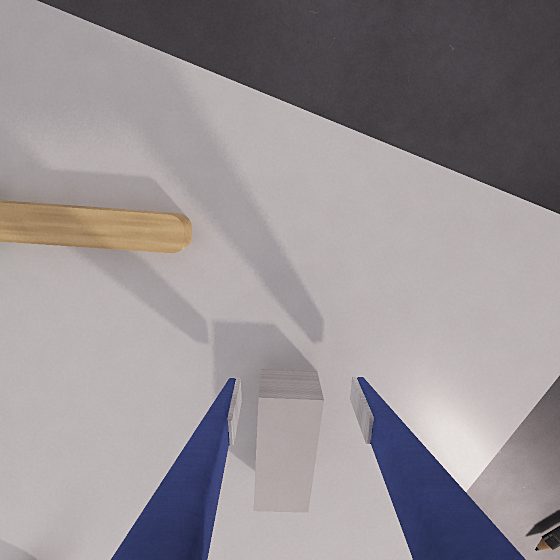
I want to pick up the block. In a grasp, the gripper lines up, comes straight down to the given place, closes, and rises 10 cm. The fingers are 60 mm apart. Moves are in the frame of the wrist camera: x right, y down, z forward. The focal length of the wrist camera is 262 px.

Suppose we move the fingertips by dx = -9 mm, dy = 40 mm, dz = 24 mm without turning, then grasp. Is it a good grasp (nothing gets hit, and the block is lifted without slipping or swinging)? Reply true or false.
true
